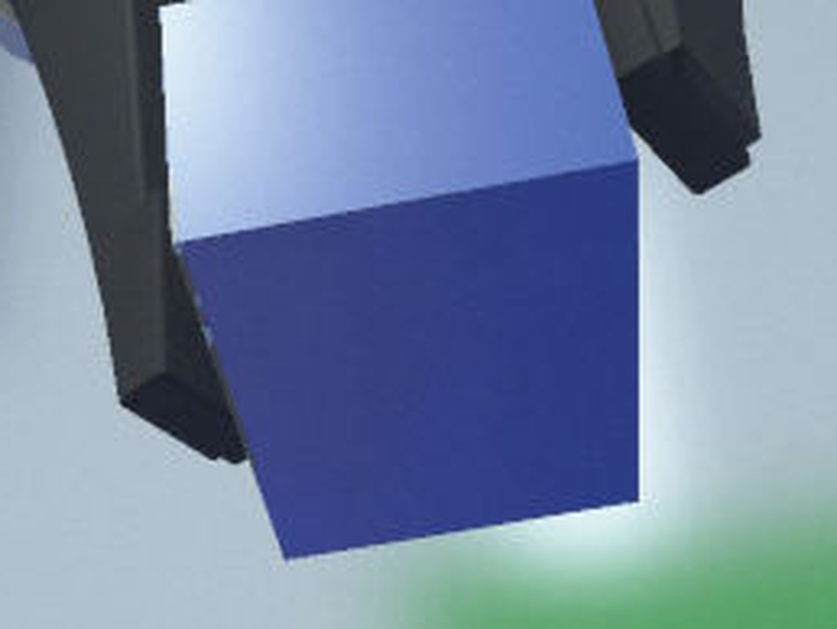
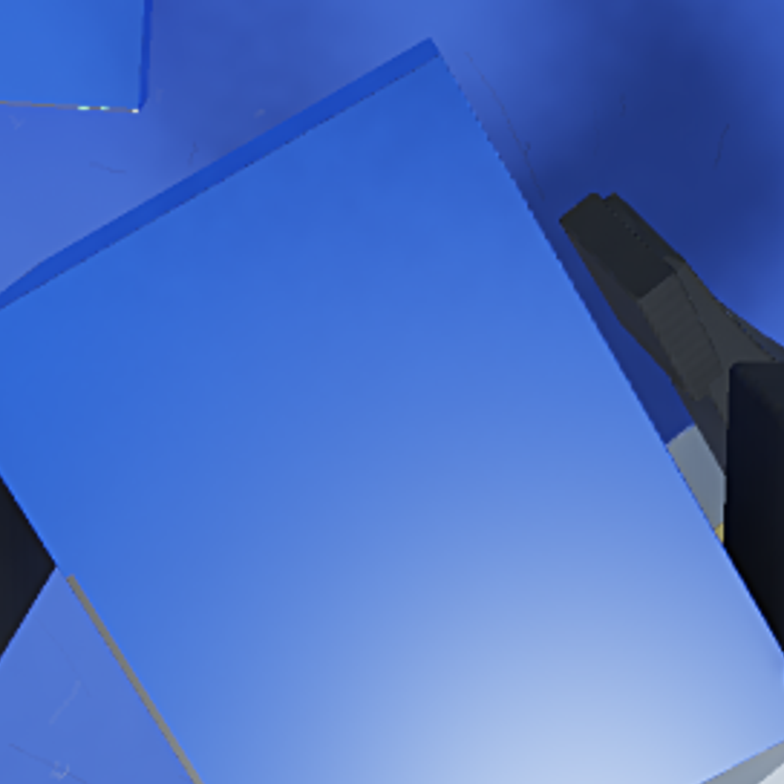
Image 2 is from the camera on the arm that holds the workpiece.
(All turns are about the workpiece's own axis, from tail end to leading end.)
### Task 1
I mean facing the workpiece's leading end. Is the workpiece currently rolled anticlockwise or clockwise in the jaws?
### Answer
clockwise
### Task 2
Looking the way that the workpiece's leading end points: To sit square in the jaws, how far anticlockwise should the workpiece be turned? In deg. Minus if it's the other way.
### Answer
-31
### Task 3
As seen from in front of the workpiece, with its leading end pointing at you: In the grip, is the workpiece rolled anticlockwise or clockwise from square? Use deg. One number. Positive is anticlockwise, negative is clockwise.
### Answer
-31
